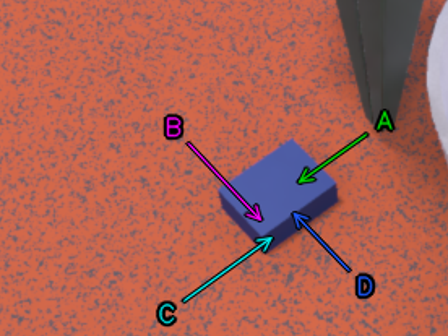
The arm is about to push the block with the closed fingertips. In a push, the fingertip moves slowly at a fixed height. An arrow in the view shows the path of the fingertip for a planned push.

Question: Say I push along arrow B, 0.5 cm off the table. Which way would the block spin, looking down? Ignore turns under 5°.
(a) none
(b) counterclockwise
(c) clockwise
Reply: b
